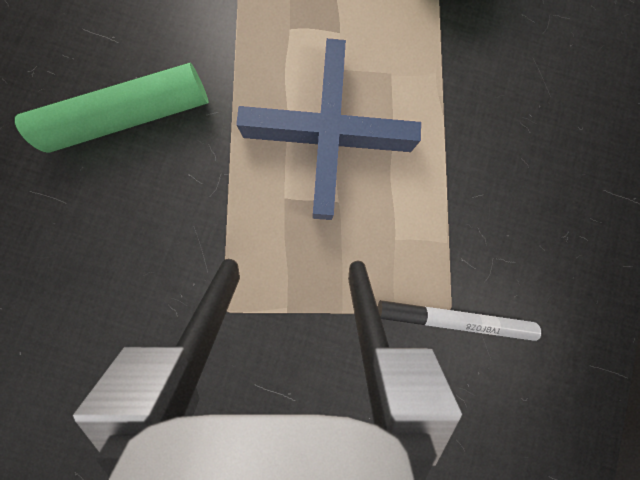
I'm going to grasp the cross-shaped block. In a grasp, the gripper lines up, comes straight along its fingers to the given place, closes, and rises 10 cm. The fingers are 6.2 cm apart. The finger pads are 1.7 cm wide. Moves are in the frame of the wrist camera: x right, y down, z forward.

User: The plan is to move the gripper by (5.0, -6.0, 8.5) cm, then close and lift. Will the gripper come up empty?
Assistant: Yes.

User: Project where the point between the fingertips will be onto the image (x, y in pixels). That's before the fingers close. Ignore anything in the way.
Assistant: (359, 192)

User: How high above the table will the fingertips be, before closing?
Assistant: 1.6 cm
